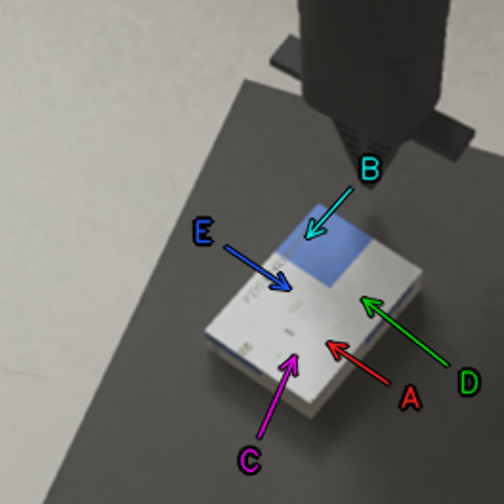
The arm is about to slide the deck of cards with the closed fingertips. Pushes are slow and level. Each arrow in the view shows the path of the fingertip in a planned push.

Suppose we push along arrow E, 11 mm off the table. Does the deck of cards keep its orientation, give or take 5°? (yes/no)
yes
